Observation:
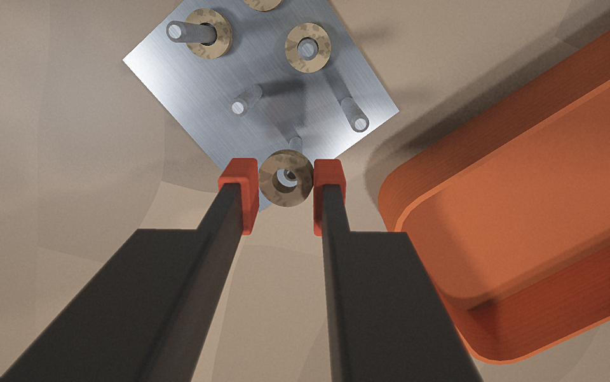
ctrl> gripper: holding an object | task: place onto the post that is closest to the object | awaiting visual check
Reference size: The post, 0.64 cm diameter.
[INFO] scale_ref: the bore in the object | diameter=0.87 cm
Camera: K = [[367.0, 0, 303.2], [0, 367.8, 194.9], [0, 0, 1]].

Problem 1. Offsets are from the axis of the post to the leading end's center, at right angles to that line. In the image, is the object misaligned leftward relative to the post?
Yes
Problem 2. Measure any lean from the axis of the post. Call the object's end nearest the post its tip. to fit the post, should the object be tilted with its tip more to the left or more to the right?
left
